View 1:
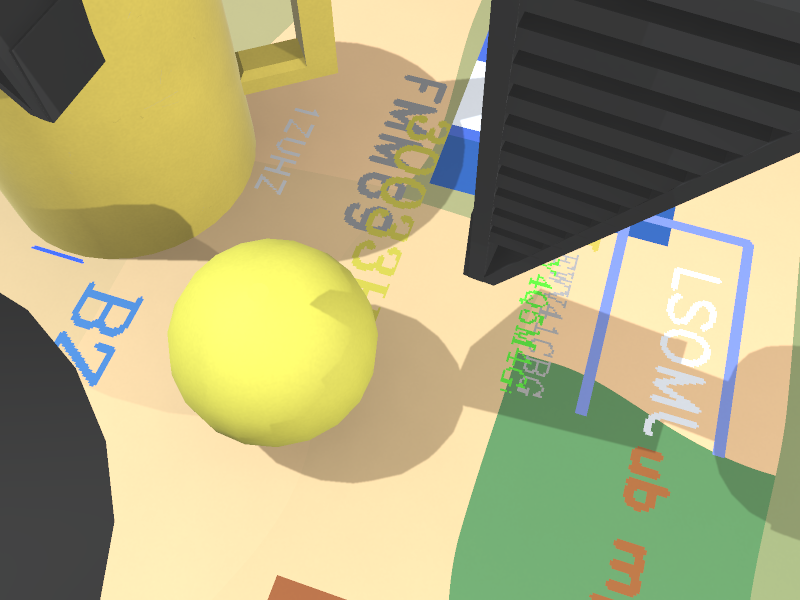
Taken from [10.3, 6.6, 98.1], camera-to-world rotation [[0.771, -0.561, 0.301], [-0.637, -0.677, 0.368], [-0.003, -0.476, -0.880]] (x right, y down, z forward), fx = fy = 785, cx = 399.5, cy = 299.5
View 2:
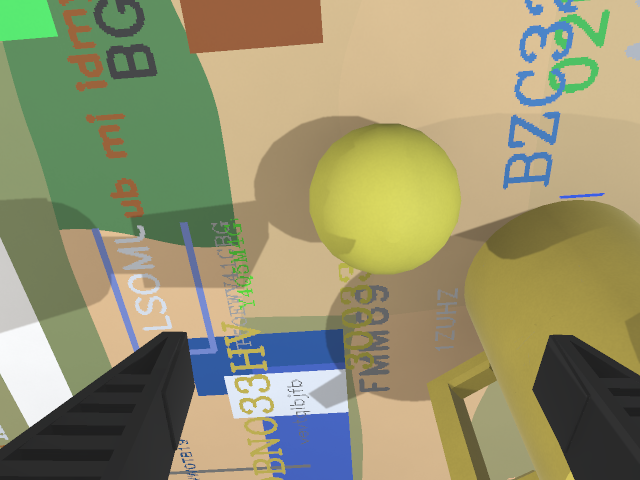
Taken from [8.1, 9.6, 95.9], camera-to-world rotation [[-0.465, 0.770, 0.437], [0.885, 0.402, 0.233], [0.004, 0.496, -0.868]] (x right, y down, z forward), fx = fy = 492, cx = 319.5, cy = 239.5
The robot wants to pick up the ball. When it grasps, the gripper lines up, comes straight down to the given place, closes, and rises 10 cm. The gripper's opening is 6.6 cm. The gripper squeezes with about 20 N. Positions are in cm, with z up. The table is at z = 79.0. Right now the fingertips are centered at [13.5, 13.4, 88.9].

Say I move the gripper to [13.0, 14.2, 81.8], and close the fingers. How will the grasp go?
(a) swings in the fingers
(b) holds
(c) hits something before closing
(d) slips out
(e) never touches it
b

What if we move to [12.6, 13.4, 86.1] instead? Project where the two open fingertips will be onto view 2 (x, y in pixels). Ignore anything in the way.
[232, 246] and [516, 249]

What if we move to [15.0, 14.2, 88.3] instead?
[206, 399] and [510, 401]

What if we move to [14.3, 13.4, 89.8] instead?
[165, 422] and [528, 425]

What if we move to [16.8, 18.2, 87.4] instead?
[330, 460] and [575, 462]
